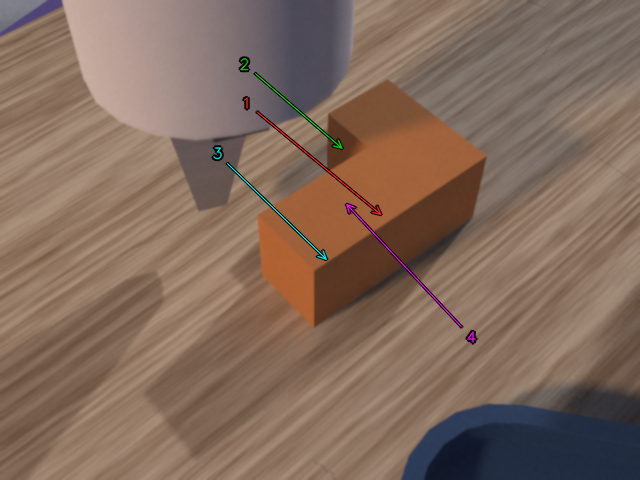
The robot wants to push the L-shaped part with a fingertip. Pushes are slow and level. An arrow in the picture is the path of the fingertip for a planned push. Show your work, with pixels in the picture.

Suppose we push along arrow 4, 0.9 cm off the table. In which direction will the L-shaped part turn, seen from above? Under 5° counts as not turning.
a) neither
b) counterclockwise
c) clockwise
Center of mass: (373, 199)
Path: (461, 326) to (346, 204)
Looking along the push, its line passes 0.5 cm left of the center of mass.
Pushing on the left turns it clockwise.
Answer: c
